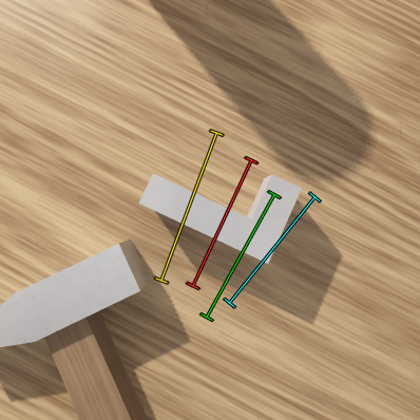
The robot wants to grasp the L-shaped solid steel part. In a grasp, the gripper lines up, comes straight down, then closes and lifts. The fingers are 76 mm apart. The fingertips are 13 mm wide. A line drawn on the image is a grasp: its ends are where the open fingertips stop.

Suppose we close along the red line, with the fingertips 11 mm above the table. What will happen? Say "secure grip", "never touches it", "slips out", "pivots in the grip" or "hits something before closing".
secure grip
